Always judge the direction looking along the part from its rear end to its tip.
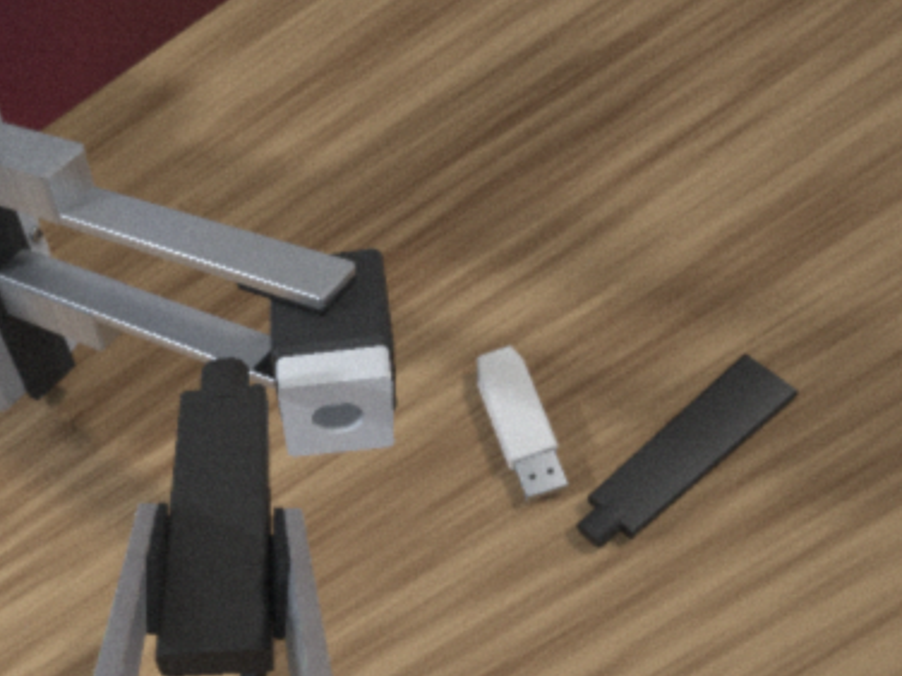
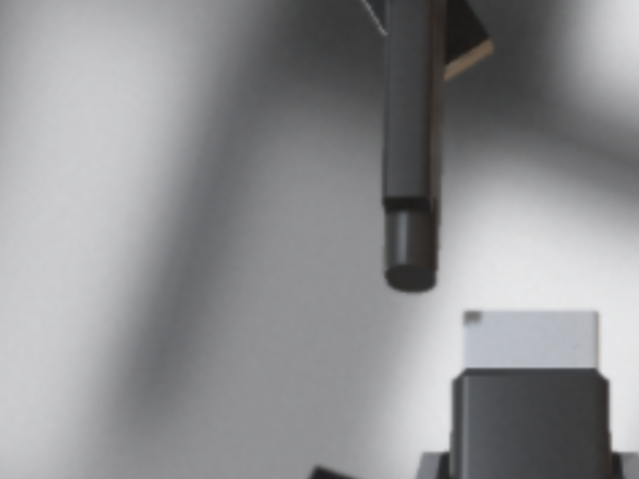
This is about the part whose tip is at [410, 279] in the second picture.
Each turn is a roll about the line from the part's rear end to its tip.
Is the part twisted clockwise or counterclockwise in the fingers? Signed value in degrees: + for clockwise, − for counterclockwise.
-10
